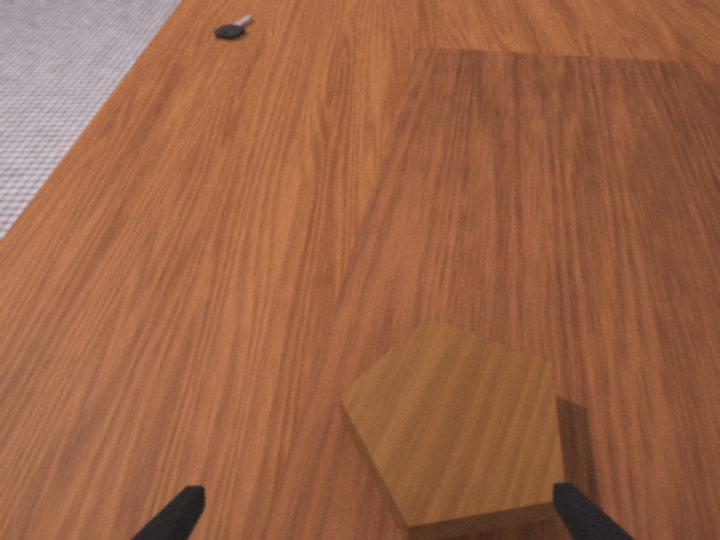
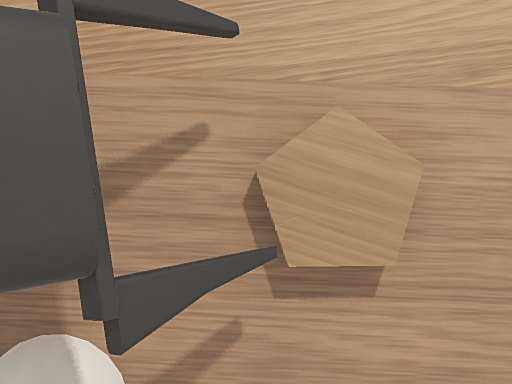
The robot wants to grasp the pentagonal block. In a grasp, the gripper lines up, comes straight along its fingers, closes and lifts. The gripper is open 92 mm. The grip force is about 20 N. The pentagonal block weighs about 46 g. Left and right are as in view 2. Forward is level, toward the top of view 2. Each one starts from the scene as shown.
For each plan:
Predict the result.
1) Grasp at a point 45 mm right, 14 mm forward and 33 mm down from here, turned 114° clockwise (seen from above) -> A finger catches its edge, and pushes it aside.
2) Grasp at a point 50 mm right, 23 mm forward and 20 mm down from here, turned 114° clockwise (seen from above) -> The fingers miss it, and close on air.
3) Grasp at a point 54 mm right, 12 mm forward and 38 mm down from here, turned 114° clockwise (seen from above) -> A finger catches its edge, and pushes it aside.
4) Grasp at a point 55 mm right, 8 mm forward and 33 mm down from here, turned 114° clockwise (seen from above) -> It slips out as the fingers close.
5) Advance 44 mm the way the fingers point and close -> A finger hits the pentagonal block on the way in.
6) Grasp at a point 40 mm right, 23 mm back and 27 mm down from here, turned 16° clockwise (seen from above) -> It's held firmly, and lifts cleanly.
